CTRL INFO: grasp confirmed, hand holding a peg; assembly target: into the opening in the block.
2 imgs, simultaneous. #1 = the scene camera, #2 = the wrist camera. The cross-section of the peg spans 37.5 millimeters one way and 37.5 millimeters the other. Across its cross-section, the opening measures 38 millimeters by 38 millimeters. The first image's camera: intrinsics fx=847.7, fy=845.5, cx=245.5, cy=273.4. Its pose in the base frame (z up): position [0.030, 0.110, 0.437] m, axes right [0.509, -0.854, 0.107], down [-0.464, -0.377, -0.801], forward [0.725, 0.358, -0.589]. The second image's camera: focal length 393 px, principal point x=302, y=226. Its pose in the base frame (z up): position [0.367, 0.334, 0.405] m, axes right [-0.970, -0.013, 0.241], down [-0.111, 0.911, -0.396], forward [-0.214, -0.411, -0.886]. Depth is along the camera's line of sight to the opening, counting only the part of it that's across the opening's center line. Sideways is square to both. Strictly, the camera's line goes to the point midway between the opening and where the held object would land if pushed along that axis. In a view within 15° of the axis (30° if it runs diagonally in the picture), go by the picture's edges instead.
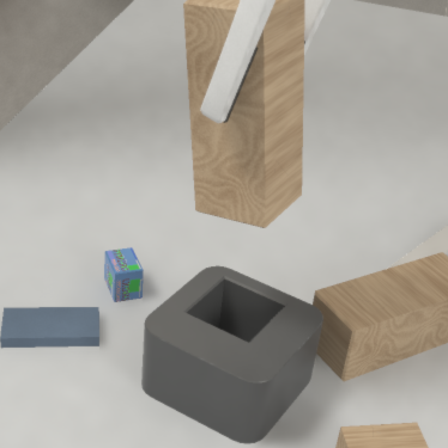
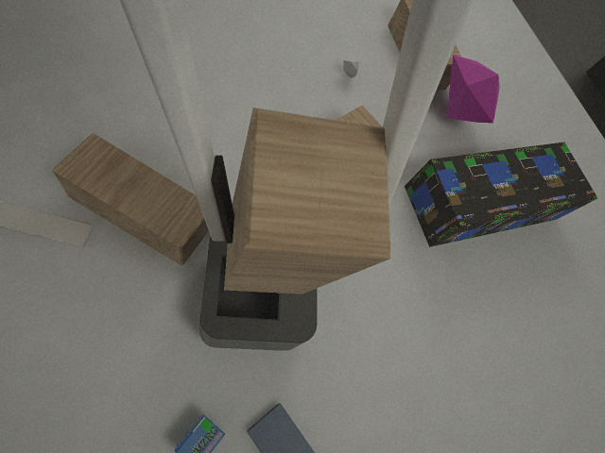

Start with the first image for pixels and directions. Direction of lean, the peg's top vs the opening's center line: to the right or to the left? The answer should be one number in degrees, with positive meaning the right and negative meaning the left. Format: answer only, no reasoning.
-8
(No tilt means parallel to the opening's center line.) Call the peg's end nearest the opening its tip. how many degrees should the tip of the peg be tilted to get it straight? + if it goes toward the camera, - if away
-4°
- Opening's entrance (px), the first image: x=236, y=307
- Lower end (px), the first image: x=249, y=204
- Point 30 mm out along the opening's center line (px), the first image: x=242, y=261
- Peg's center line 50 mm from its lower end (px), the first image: x=247, y=105
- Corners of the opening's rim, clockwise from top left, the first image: x=185, y=311, x=224, y=277, x=285, y=304, x=248, y=341
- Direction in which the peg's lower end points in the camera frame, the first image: [0.02, 0.85, 0.53]
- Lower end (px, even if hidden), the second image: x=265, y=253
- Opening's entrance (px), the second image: x=249, y=287
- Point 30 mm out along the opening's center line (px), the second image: x=256, y=273
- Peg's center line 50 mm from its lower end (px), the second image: x=285, y=228
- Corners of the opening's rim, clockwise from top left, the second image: x=222, y=256, x=280, y=261, x=278, y=319, x=216, y=315
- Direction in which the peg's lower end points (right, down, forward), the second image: [-0.24, 0.26, 0.94]
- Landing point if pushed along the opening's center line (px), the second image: x=249, y=287
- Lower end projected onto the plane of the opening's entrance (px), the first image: x=236, y=307
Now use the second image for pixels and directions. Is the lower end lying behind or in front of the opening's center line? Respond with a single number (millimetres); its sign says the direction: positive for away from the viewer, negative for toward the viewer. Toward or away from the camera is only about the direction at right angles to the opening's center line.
-0.1
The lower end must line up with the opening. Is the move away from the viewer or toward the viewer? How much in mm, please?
Away, 0.1 mm
